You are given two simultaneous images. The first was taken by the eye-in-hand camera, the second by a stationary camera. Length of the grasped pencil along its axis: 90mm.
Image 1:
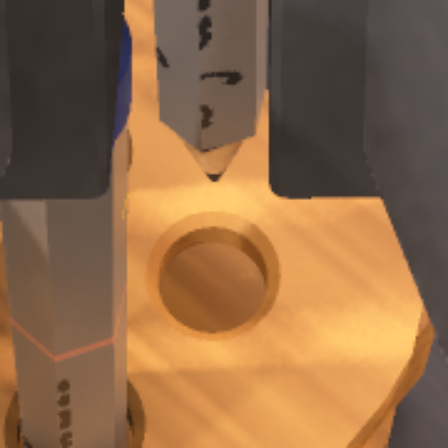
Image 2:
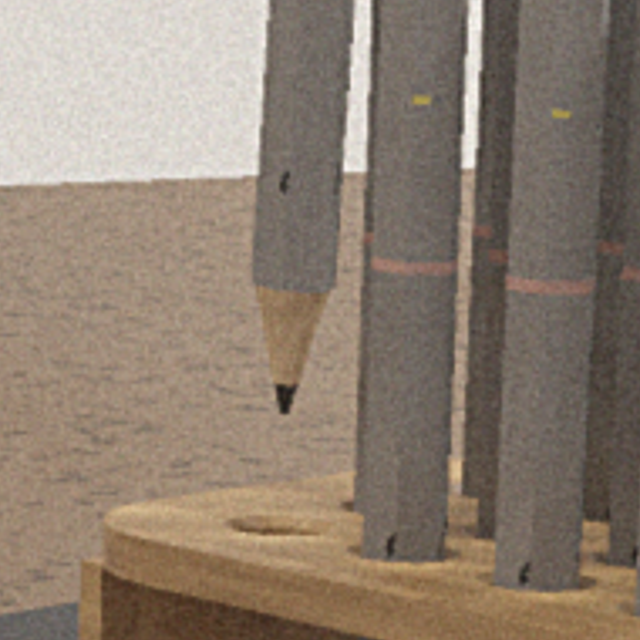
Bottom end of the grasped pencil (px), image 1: x=214, y=177
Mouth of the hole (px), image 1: x=213, y=274
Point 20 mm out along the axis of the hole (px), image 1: x=221, y=177
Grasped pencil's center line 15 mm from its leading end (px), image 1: x=212, y=88
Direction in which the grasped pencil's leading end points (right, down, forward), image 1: [-0.05, 0.62, 0.78]
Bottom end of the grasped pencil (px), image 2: x=284, y=414
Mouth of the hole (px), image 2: x=279, y=525
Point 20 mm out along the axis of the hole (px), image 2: x=285, y=323
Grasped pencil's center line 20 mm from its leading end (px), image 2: x=298, y=208
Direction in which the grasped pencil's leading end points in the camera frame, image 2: [-0.08, 0.95, 0.30]
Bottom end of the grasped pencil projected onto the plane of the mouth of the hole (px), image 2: x=280, y=532
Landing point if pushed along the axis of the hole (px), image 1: x=210, y=233

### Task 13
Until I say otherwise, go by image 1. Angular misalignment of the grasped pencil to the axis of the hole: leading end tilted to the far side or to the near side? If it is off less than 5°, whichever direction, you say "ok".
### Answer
ok

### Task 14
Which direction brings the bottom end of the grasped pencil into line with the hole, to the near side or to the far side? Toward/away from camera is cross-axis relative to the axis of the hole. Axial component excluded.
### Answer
Near side

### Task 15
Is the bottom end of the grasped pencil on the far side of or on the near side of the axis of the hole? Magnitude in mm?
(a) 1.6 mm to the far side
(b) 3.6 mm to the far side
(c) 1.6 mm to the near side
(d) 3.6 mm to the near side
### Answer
b

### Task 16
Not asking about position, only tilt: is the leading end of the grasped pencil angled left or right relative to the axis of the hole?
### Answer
Right
